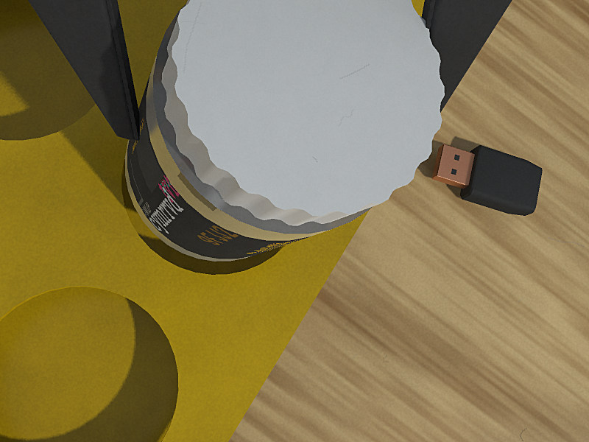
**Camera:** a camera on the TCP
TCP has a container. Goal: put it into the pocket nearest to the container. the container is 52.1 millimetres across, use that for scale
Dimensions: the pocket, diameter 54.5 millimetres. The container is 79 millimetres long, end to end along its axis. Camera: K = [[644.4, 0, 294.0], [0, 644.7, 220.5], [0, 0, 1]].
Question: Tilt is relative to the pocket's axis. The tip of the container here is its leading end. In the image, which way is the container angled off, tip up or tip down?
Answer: Tip up
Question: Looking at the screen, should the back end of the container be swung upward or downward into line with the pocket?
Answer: upward
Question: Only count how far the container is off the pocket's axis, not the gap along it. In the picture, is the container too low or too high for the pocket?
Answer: It's too high in the picture.
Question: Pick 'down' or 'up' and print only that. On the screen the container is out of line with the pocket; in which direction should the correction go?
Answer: down
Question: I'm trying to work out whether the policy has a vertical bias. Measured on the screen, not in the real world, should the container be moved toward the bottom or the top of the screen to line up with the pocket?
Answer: Bottom
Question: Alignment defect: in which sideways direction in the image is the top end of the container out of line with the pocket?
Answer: Right
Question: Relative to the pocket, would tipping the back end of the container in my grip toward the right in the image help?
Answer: No
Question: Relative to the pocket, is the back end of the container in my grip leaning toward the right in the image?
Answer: Yes
